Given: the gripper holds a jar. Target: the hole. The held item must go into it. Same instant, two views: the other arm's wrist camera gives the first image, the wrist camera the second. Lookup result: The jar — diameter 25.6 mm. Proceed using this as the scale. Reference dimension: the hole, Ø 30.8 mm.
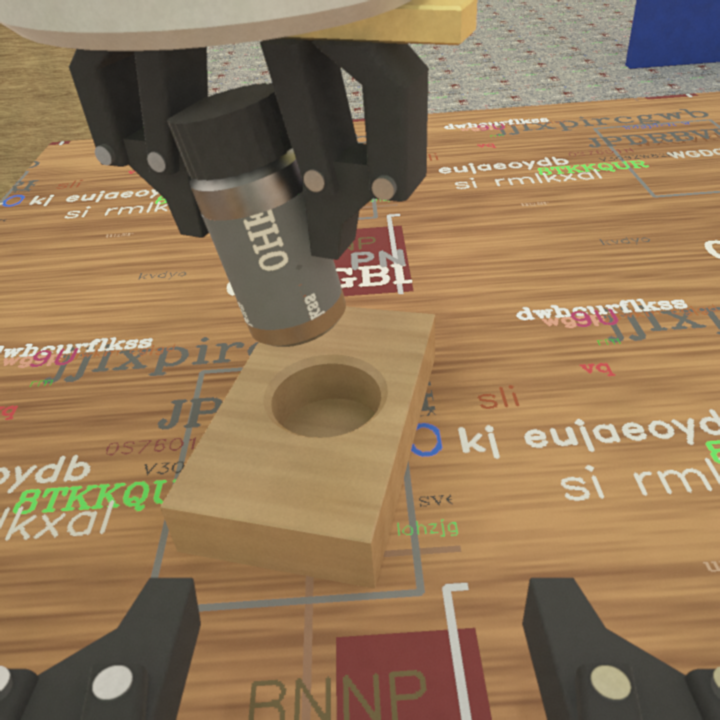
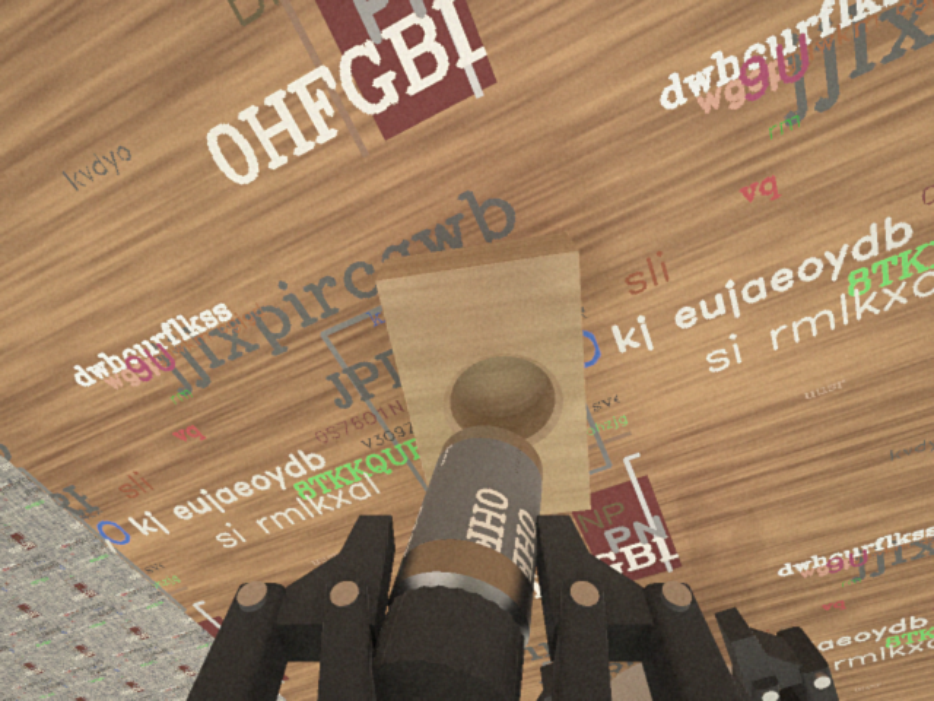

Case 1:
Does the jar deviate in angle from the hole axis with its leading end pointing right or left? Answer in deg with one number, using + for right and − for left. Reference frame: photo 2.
11
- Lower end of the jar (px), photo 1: (300, 322)
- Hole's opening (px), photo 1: (325, 393)
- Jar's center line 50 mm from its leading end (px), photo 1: (232, 130)
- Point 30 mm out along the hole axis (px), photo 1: (314, 303)
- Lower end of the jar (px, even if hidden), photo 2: (491, 462)
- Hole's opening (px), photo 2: (503, 406)
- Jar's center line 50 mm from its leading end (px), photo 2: (446, 668)
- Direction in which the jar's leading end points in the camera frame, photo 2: [0.19, -0.48, 0.86]
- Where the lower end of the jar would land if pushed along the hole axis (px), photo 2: (487, 407)
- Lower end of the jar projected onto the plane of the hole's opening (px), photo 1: (310, 391)
